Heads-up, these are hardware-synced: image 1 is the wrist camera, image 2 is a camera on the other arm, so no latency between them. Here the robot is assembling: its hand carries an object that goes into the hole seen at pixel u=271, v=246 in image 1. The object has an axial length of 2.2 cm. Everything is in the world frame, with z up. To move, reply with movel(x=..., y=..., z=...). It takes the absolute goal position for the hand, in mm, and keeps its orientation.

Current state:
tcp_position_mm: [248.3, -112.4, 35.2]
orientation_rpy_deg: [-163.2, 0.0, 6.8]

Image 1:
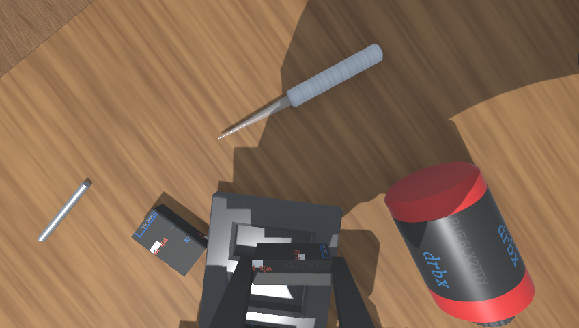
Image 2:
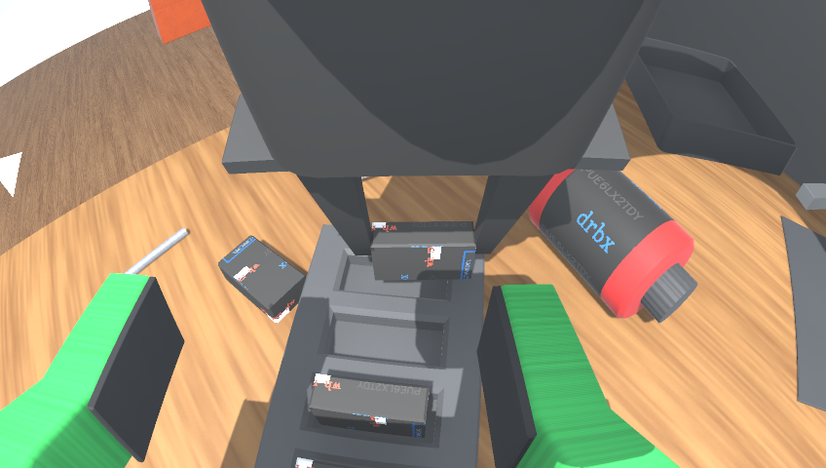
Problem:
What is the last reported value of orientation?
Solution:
[-163.2, 0.0, 6.8]

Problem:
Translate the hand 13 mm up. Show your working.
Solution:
Now at [248.3, -112.4, 35.2]
Move by [0.0, 0.0, 13.0]
x: 248.3 + 0.0 = 248.3
y: -112.4 + 0.0 = -112.4
z: 35.2 + 13.0 = 48.2
Final answer: movel(x=248.3, y=-112.4, z=48.2)
